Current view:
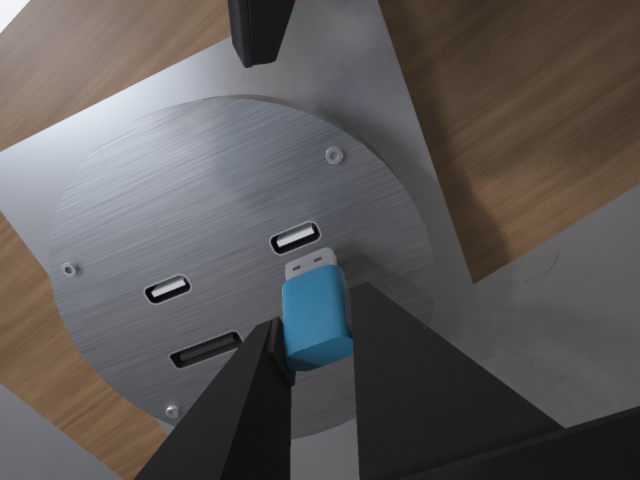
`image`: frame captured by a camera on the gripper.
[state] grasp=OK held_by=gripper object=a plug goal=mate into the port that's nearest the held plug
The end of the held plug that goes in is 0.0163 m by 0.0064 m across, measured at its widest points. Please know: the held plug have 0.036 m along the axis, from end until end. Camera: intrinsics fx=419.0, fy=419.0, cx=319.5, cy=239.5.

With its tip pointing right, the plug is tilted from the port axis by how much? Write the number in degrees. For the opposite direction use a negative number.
-9
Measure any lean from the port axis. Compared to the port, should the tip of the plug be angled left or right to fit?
Right.
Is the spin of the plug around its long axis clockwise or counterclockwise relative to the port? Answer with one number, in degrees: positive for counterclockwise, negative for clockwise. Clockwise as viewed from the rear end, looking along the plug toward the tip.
1
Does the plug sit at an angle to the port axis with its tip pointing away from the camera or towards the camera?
Towards
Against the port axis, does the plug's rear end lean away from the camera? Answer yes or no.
Yes
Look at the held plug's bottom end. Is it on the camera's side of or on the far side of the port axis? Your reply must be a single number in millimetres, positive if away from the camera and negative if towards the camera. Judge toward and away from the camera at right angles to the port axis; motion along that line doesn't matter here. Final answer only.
3
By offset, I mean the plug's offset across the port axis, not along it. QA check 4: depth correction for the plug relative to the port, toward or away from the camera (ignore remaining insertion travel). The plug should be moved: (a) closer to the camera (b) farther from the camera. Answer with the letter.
a
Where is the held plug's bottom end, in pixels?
(310, 261)
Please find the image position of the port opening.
(295, 238)
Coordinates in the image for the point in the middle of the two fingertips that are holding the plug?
(319, 319)
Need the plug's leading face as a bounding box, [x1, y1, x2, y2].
[282, 245, 337, 277]
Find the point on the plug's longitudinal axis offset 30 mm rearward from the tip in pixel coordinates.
(319, 335)
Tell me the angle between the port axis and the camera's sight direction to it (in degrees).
22°
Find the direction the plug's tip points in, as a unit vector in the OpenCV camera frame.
[-0.10, -0.61, 0.79]
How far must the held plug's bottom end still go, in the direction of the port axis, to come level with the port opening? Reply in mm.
9 mm
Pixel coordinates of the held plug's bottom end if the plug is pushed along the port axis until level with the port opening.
(311, 250)
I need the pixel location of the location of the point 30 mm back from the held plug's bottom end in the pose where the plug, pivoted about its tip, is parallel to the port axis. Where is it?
(305, 311)
